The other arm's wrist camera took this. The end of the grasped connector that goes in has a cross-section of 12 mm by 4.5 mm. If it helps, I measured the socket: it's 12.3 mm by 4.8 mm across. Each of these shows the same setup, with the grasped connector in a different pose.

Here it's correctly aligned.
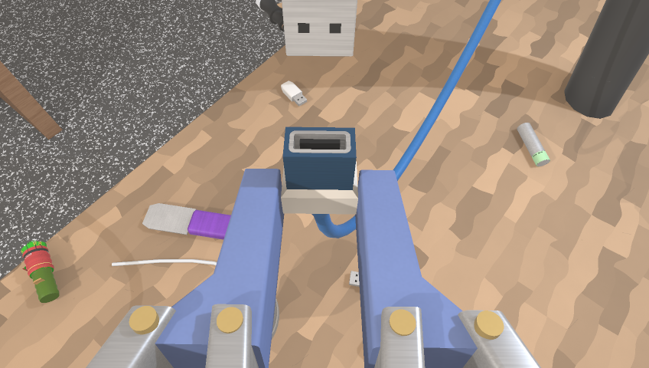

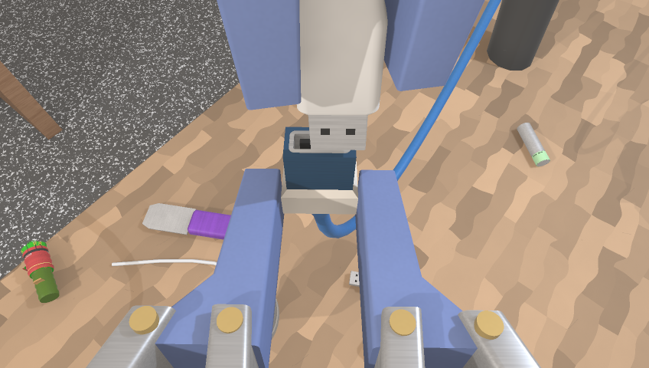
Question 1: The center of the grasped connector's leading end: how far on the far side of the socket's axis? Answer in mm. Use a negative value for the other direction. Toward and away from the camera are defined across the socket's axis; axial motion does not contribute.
-3
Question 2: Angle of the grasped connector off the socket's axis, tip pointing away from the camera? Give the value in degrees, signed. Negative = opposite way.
-3
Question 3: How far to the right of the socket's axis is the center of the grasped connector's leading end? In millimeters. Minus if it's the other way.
4
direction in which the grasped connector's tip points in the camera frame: [0.03, 0.63, 0.78]
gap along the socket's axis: 3 mm

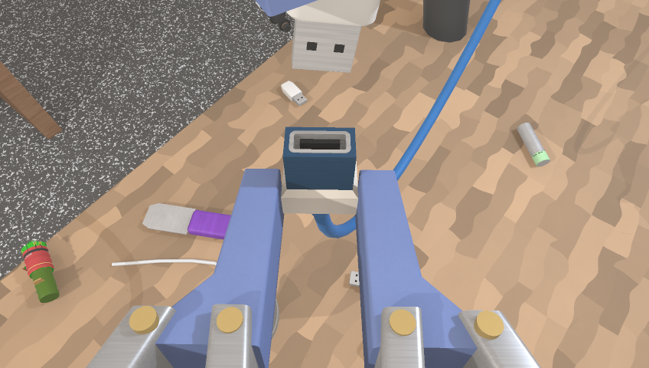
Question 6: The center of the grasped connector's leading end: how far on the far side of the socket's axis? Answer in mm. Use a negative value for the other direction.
5
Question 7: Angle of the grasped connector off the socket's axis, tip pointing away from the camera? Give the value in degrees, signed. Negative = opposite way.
0
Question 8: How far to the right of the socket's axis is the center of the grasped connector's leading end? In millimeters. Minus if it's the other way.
0
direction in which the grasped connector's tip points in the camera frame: [-0.14, 0.58, 0.80]
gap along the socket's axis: 18 mm

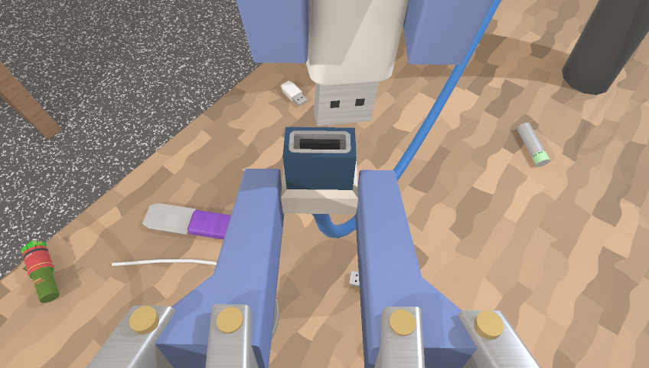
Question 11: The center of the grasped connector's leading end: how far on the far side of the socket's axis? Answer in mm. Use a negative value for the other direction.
0
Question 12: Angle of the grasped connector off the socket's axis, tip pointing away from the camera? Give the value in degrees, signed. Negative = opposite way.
-4
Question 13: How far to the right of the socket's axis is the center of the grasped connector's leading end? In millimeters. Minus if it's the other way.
5
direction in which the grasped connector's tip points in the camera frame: [-0.06, 0.64, 0.76]
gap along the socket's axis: 8 mm

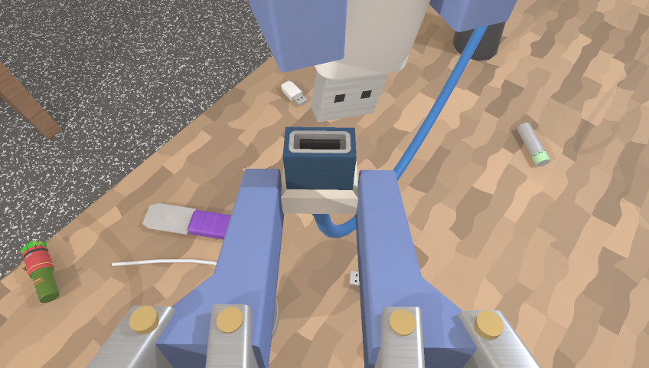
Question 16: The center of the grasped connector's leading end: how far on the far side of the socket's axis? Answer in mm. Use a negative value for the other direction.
-5
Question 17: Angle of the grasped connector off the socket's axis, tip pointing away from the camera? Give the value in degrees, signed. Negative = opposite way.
0
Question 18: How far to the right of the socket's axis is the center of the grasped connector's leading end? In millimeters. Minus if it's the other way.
5
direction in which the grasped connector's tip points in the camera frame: [-0.15, 0.57, 0.81]
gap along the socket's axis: 15 mm

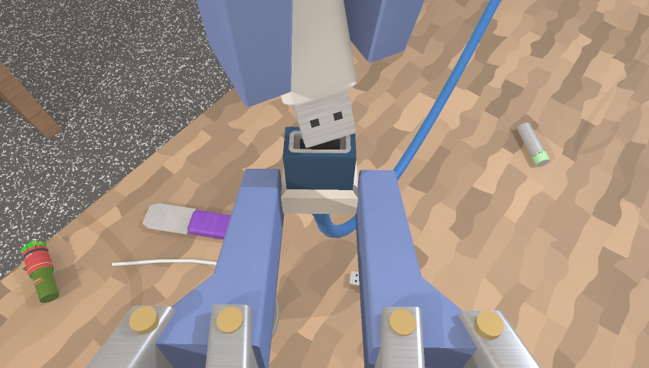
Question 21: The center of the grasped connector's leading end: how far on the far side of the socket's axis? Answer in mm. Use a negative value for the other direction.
0
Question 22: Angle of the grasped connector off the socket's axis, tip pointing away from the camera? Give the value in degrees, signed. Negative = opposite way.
-15
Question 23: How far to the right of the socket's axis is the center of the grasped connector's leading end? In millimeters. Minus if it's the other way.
2
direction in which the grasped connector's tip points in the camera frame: [0.21, 0.76, 0.62]
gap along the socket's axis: 2 mm

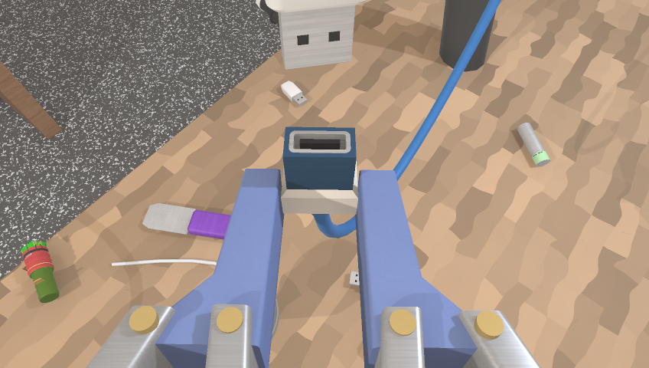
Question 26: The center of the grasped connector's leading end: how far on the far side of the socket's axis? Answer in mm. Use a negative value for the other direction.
-2
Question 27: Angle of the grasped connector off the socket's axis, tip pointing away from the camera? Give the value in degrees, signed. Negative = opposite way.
0
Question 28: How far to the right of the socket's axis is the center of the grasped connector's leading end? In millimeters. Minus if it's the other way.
-1
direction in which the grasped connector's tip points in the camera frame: [0.00, 0.59, 0.81]
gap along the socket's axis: 24 mm

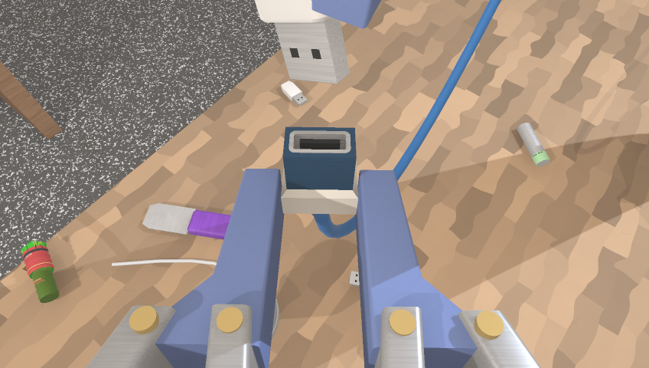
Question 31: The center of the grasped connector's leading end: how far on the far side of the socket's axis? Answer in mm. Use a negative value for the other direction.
0
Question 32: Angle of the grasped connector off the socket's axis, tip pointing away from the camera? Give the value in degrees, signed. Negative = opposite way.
-17
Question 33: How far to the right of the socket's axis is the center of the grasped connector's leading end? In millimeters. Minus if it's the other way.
0
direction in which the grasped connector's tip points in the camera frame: [0.22, 0.77, 0.59]
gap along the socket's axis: 19 mm
